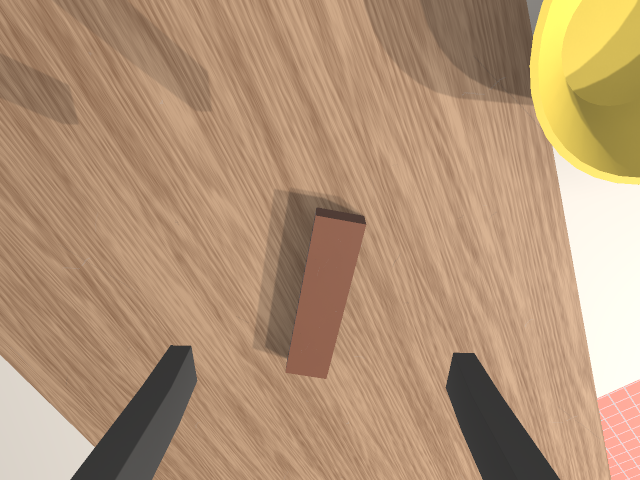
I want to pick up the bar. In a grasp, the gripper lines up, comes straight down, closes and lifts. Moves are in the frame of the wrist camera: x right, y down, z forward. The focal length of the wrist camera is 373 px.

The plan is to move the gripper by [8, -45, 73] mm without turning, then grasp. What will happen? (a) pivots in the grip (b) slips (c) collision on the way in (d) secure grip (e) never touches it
e
